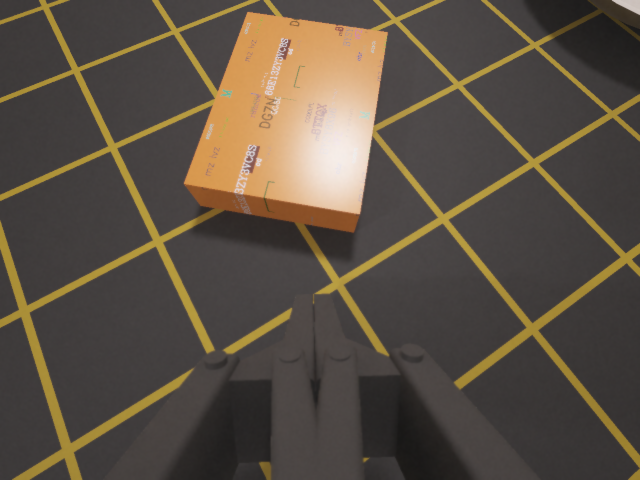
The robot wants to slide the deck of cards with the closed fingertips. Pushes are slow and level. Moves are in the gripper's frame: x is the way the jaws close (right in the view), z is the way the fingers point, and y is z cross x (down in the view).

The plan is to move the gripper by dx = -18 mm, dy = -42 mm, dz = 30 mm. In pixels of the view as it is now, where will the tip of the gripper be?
(261, 184)

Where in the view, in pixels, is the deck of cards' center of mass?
(297, 115)

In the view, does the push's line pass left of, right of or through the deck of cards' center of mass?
Left of it

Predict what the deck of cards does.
It slides, and turns clockwise by about 10° (seen from above).

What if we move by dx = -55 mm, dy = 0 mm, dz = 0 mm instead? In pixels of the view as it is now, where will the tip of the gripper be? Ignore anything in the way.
(142, 328)

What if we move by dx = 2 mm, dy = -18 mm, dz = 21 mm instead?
(318, 250)

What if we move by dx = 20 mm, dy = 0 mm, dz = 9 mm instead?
(370, 308)
